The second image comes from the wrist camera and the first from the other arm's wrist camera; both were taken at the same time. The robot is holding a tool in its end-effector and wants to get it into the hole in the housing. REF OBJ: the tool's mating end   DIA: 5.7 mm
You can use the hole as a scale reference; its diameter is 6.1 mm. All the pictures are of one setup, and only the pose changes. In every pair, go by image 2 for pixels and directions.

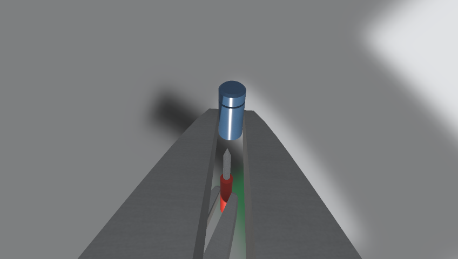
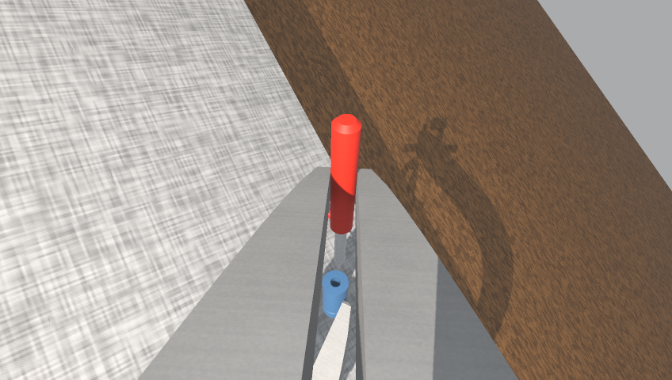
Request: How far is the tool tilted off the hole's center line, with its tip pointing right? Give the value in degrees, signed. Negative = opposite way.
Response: 0

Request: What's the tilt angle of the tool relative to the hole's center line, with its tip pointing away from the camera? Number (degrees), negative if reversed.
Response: -1

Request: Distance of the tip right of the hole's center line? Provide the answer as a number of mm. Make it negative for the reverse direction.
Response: 2

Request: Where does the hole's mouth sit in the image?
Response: [335, 282]

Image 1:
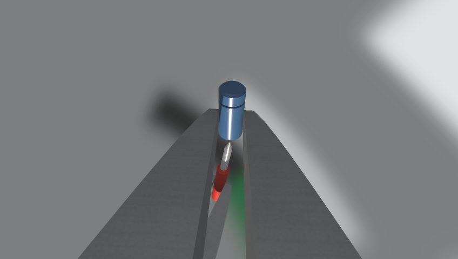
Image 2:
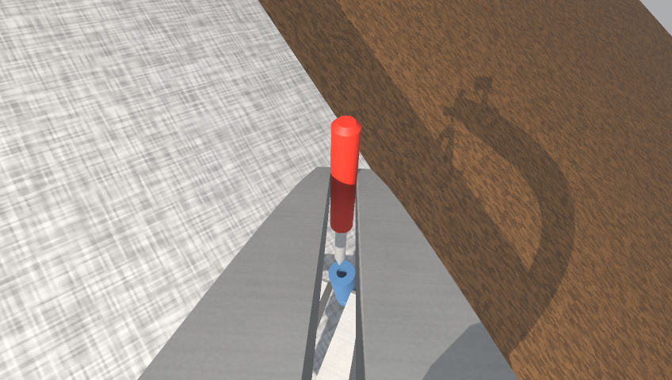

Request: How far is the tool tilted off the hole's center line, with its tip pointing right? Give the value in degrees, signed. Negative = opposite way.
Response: -9

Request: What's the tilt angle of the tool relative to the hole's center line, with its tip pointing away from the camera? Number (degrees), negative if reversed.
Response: -1

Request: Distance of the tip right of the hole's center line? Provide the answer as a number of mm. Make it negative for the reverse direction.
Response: 0

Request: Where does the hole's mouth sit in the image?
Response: [341, 272]

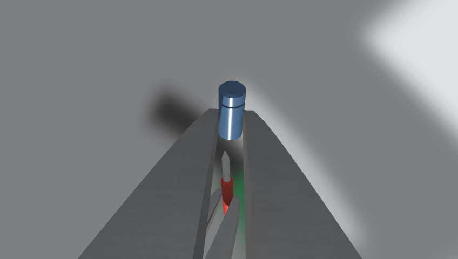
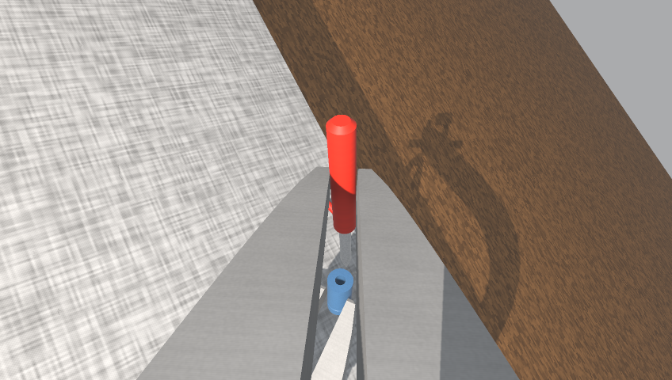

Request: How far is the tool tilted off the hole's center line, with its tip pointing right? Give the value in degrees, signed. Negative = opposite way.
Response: 3

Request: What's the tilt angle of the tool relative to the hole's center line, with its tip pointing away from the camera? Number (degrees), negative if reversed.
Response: -1

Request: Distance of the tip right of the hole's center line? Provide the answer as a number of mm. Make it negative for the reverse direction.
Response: 3

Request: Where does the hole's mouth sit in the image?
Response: [340, 280]

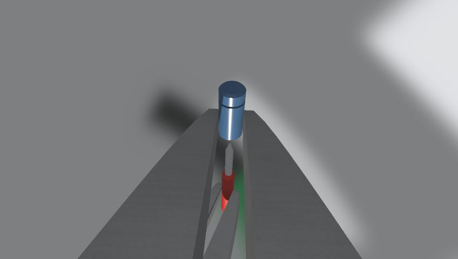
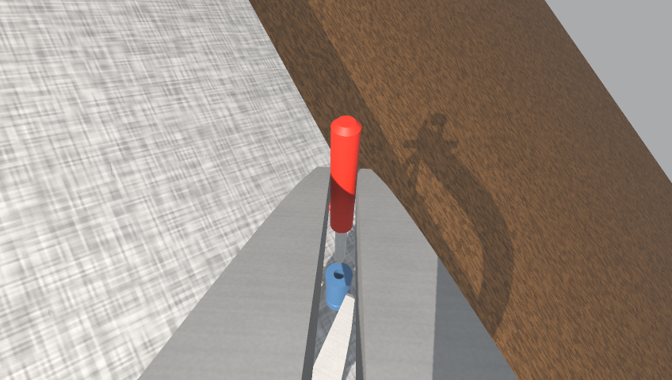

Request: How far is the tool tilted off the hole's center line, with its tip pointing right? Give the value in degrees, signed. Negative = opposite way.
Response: 0

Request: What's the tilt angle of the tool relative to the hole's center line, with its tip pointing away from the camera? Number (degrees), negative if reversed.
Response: 0

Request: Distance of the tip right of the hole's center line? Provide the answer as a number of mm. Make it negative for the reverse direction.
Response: 0

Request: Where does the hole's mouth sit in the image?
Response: [339, 274]

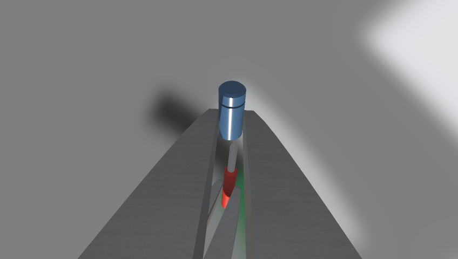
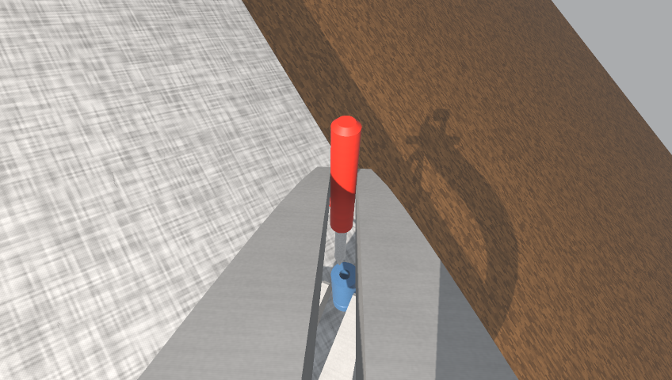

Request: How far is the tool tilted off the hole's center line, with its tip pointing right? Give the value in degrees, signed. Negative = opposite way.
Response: -2

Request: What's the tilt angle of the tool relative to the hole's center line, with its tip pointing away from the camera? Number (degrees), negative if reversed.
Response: 0

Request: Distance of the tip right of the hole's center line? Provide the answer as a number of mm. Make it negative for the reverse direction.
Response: -3

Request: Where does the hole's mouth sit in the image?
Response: [344, 274]
